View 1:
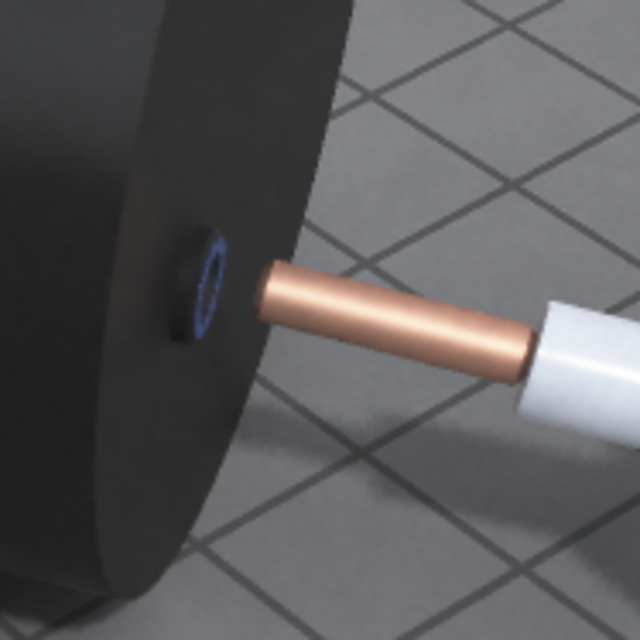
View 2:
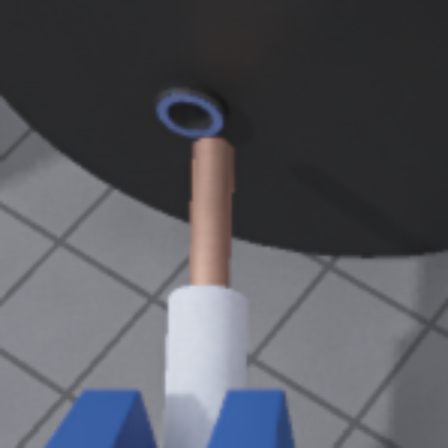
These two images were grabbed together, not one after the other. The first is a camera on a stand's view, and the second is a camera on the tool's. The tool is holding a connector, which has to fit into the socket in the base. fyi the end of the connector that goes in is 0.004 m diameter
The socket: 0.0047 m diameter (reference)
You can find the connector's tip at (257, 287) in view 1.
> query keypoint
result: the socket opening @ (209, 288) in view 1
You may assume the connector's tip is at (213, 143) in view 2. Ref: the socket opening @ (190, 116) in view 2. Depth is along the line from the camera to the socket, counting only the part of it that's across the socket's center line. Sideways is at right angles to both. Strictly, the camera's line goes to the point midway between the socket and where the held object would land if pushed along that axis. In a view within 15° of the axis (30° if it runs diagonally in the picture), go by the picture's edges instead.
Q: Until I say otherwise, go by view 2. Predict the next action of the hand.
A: Swing the connector's rear end 7° to the left and 5° toward the viewer, pivoting on its leading end. Move the connector 2.8 mm to the left. Then slide it straight in.
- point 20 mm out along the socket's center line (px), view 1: (519, 352)
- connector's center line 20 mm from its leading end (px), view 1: (562, 366)
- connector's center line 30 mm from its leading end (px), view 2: (205, 415)
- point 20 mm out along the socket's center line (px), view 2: (159, 279)
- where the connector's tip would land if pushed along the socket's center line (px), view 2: (217, 123)
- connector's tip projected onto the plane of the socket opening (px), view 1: (219, 279)
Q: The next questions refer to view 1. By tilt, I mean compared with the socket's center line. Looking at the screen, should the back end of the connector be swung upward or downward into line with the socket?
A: upward
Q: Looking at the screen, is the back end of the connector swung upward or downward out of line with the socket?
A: downward
